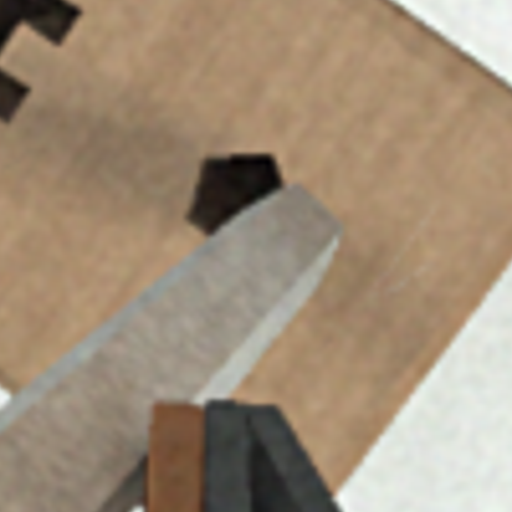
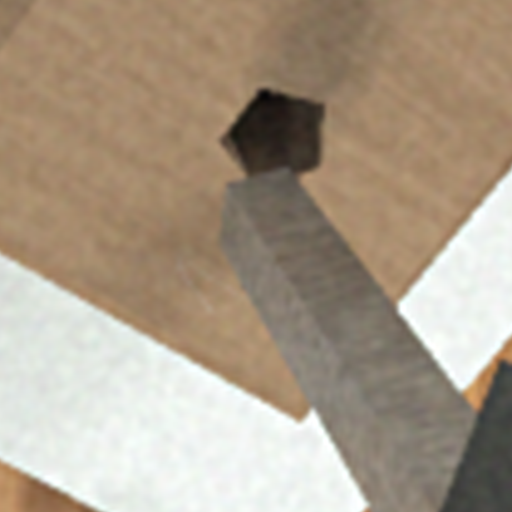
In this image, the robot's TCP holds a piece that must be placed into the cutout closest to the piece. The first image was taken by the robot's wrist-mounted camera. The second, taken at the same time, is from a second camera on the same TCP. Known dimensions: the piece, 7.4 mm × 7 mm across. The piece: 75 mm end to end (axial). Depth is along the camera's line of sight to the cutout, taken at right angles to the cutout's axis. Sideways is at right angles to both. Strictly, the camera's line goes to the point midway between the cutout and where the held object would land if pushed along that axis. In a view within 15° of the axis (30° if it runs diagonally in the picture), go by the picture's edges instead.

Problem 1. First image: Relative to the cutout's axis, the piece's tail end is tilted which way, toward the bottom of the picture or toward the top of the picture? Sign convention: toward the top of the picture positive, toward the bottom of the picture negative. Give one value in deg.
-0.8
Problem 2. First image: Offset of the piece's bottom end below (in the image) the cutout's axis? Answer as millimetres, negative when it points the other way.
1.5
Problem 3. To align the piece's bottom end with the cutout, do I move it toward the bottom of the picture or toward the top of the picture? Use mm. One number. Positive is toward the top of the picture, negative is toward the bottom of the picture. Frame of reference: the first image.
1.5
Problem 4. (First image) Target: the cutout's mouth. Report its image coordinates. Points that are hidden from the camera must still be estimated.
[240, 202]
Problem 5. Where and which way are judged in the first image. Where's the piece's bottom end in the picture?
[291, 235]
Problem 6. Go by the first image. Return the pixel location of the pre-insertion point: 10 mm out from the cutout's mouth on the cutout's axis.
[231, 222]
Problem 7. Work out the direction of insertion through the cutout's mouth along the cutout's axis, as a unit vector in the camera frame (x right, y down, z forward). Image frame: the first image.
[0.17, -0.32, 0.93]
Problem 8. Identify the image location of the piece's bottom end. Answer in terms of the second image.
[265, 216]
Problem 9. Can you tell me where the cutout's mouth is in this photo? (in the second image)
[276, 138]
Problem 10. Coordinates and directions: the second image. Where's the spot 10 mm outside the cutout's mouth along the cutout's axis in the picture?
[306, 192]
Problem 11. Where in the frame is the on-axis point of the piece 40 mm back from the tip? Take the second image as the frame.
[414, 438]
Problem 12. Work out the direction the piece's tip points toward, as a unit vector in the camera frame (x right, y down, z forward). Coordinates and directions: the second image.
[-0.31, -0.50, 0.81]
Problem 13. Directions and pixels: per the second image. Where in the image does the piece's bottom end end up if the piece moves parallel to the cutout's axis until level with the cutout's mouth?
[251, 188]
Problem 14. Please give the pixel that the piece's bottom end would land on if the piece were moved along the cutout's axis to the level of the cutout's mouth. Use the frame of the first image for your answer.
[294, 224]
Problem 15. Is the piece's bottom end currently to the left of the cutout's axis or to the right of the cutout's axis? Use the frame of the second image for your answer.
left
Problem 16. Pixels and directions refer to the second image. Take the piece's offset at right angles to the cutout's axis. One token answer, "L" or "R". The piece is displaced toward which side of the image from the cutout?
L
